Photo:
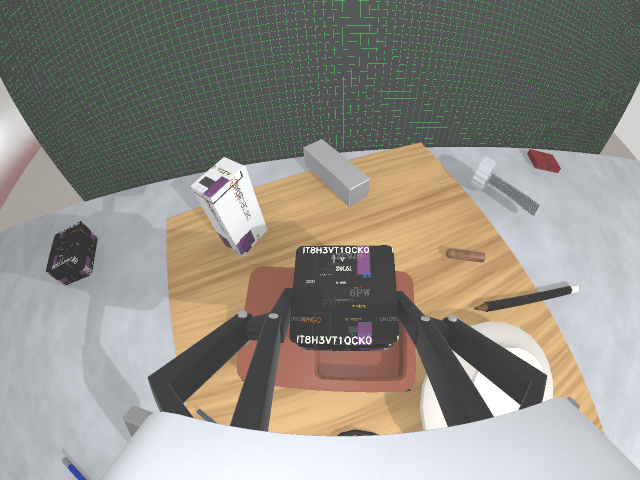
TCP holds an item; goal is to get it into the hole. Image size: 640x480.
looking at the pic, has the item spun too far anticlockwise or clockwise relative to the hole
anticlockwise
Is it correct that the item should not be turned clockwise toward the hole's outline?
No
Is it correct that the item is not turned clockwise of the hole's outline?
Yes
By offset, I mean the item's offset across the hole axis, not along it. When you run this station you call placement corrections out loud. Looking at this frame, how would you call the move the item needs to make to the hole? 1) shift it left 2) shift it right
2
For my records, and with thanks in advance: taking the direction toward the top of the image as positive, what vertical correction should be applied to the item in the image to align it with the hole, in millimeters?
-18 mm
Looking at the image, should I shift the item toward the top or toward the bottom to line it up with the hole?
Shift it toward the bottom of the image.
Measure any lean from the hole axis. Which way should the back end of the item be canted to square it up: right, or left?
It should be canted right.
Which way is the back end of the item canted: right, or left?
It's canted left.
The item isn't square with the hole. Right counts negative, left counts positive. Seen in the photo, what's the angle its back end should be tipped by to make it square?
-2°
